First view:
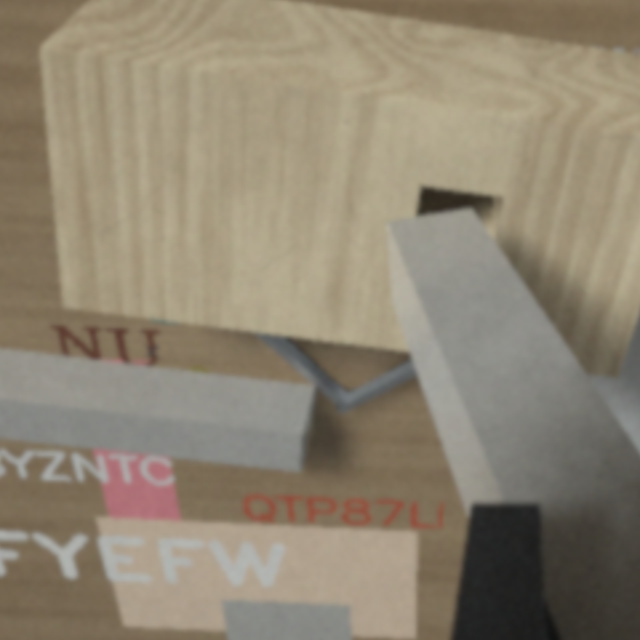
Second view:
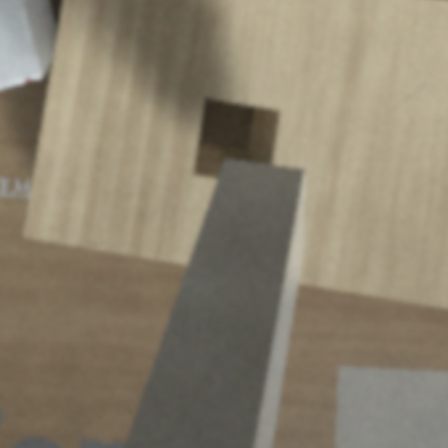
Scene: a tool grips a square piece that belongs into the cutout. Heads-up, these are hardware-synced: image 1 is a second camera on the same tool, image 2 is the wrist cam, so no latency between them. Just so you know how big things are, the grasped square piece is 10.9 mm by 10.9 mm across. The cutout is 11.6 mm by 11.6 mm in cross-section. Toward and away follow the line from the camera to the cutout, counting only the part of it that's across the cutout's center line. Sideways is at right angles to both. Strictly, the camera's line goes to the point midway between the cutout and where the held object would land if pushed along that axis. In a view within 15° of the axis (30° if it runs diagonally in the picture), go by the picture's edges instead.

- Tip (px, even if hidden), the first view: (431, 253)
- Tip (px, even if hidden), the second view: (265, 196)
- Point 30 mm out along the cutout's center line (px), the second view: (271, 206)
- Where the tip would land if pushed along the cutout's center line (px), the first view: (438, 197)

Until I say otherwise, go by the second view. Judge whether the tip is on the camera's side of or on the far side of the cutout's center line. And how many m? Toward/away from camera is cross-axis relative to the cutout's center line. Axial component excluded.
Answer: Far side, 0.005 m

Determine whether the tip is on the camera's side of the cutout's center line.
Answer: No
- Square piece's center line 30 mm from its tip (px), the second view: (224, 361)
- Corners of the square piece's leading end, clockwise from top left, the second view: (230, 161), (300, 170), (300, 232), (231, 222)
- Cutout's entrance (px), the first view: (456, 223)
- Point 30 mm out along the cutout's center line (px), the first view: (439, 402)
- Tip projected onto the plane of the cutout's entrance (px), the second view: (252, 173)
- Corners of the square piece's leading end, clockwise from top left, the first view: (391, 223), (465, 212), (469, 281), (396, 294)
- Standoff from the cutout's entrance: 0.011 m
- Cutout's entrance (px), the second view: (236, 142)

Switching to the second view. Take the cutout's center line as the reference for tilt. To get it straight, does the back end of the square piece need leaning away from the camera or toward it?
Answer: Toward the camera

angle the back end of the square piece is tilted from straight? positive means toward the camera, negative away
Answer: -7.0°

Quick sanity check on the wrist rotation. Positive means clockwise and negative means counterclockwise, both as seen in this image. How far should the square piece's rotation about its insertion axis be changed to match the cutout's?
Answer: 9.5°

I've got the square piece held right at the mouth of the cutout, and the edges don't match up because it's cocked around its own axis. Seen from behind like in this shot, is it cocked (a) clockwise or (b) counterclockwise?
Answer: b

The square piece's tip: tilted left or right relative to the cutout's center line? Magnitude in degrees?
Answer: Right, 23.4°

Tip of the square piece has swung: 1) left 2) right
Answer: 2
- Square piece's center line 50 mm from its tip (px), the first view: (571, 532)
